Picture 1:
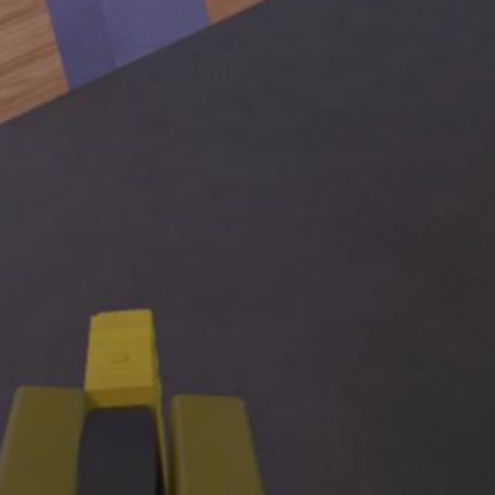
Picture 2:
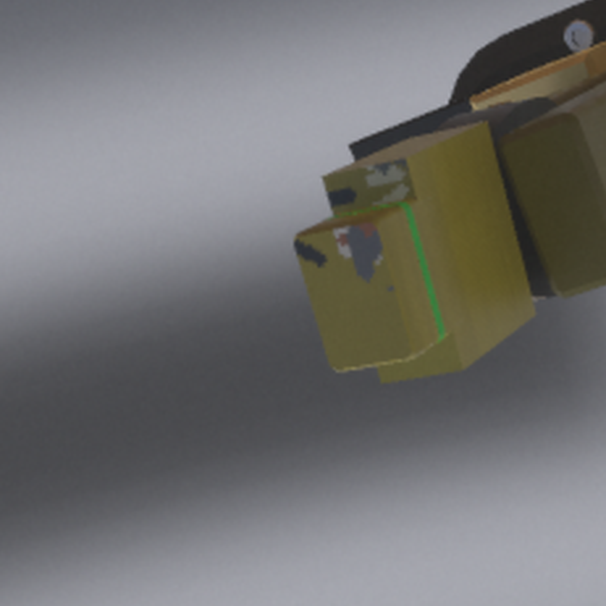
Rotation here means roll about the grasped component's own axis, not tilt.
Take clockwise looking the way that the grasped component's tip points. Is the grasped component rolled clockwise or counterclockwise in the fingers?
counterclockwise
